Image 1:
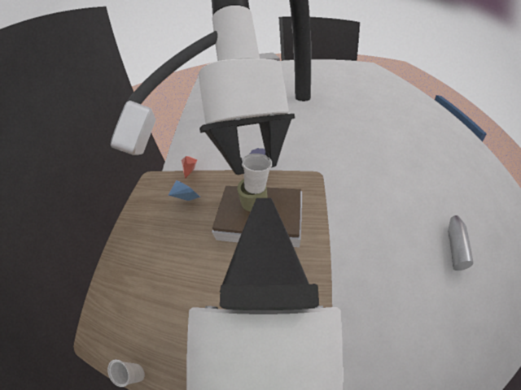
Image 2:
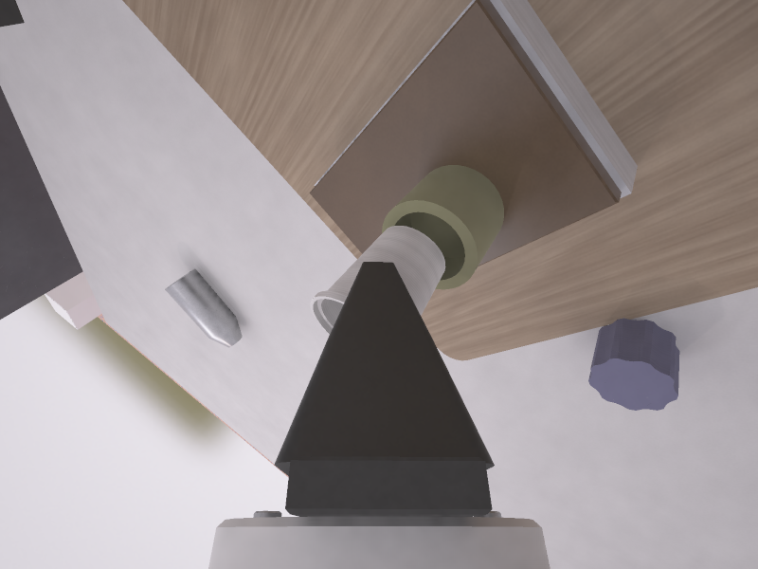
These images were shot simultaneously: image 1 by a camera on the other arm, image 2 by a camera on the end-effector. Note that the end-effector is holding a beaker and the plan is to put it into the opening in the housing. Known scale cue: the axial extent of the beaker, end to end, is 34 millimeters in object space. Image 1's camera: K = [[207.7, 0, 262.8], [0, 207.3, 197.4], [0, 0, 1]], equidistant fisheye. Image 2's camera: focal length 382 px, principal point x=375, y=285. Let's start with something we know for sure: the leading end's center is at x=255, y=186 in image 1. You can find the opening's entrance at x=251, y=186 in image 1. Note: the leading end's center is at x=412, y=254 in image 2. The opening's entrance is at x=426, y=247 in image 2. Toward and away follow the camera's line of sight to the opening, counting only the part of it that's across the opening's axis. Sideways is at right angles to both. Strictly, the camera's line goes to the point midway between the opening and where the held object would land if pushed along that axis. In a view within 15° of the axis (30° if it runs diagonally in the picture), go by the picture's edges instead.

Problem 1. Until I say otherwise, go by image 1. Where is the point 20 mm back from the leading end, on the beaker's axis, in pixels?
x=256, y=172
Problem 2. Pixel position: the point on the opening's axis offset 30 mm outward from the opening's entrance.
x=248, y=167
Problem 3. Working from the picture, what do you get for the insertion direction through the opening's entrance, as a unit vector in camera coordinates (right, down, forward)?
[0.08, 0.63, 0.77]
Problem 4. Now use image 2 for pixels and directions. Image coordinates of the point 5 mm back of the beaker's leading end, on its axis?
x=405, y=264
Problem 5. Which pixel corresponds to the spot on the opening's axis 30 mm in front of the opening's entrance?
x=379, y=306
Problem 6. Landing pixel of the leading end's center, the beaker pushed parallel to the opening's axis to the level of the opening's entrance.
x=415, y=250
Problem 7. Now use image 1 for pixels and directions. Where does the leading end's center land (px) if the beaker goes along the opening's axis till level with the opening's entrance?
x=255, y=187
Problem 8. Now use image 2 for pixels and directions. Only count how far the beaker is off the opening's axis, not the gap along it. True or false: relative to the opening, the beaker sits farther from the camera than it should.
True
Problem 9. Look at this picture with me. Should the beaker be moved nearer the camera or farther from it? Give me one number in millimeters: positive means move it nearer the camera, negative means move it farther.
+3.9 mm
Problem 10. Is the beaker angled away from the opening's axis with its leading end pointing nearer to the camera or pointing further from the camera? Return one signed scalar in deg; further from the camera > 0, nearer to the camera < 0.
-10
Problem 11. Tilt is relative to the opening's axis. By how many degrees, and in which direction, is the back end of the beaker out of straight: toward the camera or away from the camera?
10°, away from the camera
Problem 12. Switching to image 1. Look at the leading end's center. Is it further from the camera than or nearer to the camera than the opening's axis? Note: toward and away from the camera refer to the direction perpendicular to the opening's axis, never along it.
nearer
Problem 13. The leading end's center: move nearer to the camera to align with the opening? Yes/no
no
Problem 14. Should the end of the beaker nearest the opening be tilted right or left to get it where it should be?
right
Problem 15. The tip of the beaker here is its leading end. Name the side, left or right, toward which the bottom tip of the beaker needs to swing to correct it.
right
